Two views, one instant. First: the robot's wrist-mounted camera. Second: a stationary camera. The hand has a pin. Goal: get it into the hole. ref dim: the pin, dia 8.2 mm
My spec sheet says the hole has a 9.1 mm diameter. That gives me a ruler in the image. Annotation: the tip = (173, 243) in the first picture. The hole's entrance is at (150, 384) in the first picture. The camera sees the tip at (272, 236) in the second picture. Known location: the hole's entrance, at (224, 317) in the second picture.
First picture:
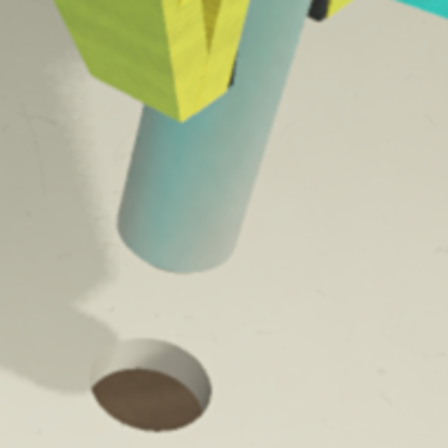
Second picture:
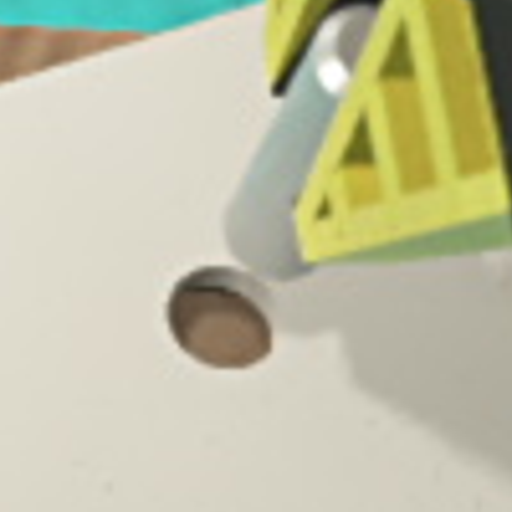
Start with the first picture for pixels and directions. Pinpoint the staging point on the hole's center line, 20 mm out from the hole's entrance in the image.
(196, 183)
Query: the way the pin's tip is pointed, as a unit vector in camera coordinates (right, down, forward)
[-0.13, 0.68, 0.72]
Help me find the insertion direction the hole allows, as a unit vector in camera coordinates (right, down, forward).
[-0.09, 0.65, 0.76]
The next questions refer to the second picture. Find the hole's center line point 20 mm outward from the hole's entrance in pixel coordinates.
(279, 199)
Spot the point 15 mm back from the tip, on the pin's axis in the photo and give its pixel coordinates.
(316, 156)
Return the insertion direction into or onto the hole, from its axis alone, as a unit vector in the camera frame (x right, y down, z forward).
[-0.37, 0.40, 0.84]
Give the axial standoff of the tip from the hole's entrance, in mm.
13.9 mm
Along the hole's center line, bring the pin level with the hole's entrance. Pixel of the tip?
(234, 317)
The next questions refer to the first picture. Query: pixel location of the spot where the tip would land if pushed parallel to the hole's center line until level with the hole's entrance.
(143, 377)
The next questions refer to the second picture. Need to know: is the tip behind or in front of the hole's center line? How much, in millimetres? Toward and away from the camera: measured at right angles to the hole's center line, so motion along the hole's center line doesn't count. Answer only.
behind, 0.3 mm
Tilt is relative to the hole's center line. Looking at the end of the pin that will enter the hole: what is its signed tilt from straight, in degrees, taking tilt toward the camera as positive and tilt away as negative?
-3°
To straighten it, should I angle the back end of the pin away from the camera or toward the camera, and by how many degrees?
Away from the camera, 3 degrees
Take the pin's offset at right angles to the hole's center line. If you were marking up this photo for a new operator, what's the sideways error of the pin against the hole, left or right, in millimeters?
Right, 0.7 mm
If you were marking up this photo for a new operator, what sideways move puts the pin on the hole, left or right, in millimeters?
Left, 0.7 mm
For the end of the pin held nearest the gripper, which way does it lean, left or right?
right
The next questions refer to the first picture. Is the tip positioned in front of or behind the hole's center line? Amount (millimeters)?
behind, 0.5 mm
